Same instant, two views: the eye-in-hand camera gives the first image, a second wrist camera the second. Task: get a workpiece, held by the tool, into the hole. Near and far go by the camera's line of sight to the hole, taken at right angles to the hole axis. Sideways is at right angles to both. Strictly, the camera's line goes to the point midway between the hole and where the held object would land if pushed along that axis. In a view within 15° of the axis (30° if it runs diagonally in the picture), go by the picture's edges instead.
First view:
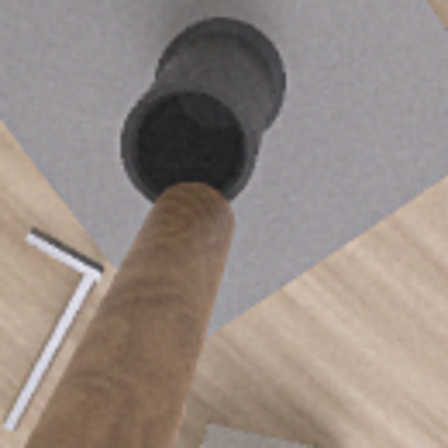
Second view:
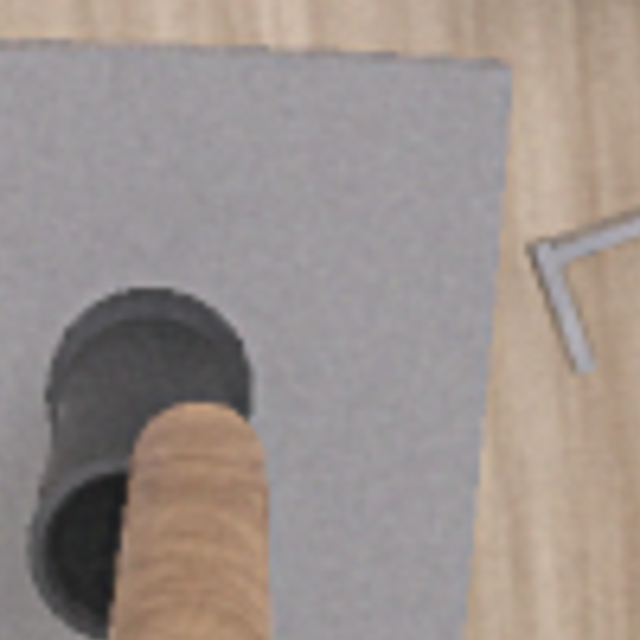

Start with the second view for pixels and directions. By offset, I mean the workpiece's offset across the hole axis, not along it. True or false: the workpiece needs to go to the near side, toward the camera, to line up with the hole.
False
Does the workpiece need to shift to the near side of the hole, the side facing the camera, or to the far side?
far
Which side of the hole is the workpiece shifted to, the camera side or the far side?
The camera side, 9.2 mm.
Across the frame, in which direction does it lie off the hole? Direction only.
right
